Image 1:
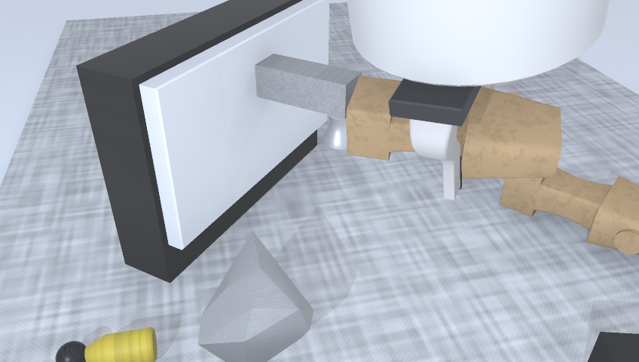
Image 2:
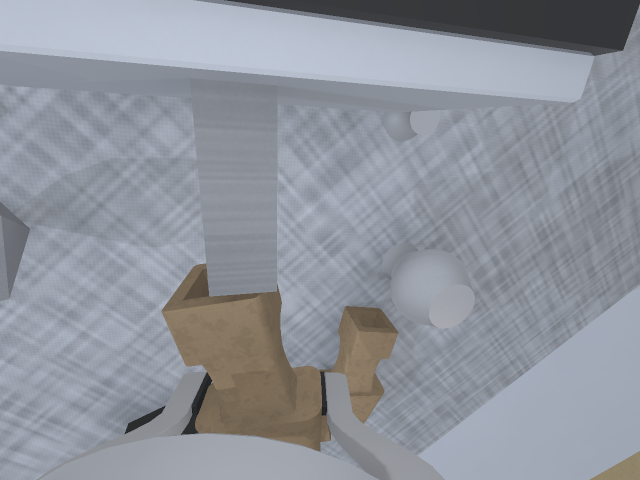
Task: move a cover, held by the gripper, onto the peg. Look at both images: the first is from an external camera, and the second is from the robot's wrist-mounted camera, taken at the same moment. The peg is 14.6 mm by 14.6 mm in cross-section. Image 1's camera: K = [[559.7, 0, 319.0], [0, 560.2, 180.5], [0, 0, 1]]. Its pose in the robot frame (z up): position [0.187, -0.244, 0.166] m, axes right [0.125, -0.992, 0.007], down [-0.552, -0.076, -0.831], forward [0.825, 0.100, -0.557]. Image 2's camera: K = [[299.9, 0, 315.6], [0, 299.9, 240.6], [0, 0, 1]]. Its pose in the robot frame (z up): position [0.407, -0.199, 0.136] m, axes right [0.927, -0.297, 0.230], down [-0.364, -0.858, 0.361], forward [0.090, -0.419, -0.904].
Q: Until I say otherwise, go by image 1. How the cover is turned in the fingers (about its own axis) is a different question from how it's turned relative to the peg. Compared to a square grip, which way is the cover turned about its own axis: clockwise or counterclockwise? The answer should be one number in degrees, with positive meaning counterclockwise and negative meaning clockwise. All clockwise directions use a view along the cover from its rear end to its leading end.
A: -0.1

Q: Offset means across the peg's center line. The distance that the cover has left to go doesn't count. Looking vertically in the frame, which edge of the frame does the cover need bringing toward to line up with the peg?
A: The top edge

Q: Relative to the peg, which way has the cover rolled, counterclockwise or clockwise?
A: Counterclockwise

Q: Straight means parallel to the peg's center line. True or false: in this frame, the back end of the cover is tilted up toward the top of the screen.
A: True

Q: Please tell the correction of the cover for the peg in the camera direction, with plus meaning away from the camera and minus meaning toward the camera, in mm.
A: +2 mm

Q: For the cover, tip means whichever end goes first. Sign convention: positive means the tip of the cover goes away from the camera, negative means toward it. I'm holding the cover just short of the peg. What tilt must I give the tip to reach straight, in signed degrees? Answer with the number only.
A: 10.6
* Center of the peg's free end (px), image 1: (353, 95)
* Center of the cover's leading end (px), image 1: (353, 115)
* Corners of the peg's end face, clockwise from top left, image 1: (346, 85), (361, 72), (359, 104), (344, 118)
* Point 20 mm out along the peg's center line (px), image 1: (399, 105)
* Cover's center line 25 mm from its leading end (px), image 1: (416, 123)
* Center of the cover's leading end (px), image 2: (222, 279)
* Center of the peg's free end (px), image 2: (243, 278)
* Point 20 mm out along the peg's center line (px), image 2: (246, 344)
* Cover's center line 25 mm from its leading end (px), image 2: (245, 351)
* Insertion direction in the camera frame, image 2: [0.05, -0.93, -0.36]
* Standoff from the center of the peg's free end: 3 mm
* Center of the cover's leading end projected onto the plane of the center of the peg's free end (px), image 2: (221, 269)
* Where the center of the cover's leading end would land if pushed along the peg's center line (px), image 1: (346, 113)

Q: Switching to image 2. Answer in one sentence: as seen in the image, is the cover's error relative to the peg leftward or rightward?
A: Its error is leftward.

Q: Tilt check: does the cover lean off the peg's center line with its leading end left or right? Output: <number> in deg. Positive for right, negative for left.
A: -12.1

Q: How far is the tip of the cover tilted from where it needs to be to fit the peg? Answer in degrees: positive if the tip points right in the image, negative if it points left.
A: -12.1°
